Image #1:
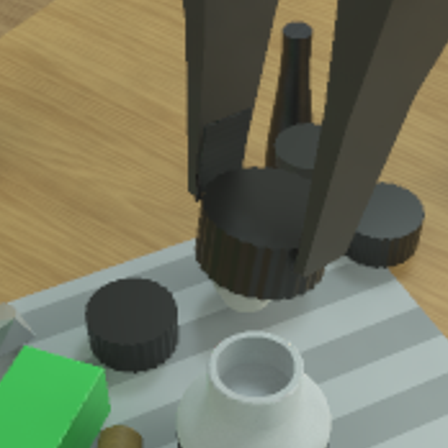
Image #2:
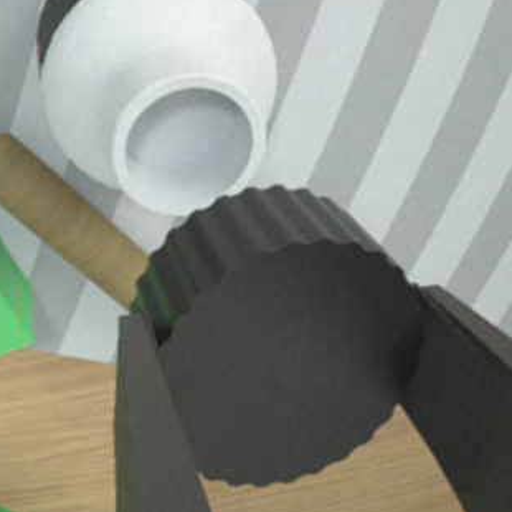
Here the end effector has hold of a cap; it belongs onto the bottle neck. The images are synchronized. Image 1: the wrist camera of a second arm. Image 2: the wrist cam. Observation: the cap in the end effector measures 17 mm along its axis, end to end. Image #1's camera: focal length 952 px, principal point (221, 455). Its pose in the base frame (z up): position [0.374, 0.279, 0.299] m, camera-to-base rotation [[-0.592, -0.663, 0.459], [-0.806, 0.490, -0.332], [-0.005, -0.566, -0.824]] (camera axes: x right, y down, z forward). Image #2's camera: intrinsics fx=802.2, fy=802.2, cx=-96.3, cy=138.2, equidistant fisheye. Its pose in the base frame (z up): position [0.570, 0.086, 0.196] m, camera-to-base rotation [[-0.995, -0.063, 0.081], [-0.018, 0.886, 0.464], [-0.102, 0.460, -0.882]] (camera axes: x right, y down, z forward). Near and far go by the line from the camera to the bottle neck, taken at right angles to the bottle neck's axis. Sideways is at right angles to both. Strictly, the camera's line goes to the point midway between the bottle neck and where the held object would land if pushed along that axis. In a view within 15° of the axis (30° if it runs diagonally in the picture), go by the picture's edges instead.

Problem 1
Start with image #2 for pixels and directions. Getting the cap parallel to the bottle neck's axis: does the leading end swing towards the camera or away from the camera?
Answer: towards
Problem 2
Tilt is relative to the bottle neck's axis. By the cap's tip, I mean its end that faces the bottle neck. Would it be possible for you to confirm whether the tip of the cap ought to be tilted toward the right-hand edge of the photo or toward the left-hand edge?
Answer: It ought to be tilted toward the right-hand edge.
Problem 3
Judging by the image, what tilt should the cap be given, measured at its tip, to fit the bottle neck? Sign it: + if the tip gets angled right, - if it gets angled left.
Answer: 5°
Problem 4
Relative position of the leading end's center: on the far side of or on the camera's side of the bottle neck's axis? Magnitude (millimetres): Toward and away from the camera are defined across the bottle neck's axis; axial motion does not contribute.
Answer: 0 mm
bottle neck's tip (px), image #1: (255, 366)
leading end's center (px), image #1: (260, 257)
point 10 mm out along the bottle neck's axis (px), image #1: (256, 345)
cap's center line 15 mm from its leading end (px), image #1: (269, 213)
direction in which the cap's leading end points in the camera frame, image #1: [-0.13, 0.64, 0.76]
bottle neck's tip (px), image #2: (189, 149)
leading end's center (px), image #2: (255, 307)
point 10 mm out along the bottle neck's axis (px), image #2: (201, 175)
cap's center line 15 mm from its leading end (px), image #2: (288, 365)
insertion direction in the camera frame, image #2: [0.10, -0.46, 0.88]
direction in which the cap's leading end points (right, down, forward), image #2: [0.10, -0.31, 0.95]
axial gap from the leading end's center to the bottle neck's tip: 48 mm
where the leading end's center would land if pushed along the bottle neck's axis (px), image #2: (190, 148)
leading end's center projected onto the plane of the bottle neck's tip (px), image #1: (256, 365)
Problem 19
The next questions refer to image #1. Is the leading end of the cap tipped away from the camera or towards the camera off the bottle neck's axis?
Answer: towards
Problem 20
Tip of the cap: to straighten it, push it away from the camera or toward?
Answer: Away
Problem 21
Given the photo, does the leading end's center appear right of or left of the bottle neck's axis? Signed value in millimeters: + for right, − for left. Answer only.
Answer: 0
